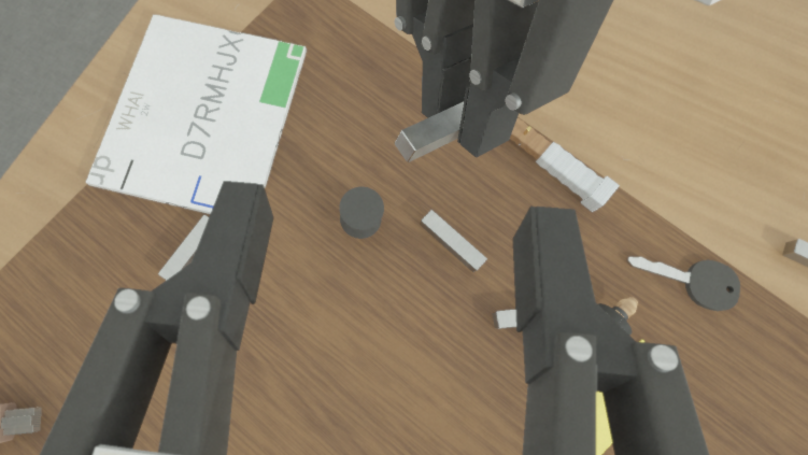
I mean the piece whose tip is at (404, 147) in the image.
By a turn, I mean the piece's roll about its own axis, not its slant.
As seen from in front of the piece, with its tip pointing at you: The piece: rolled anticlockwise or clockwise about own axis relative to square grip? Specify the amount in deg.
clockwise, 22°
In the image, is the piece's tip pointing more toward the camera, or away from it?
toward
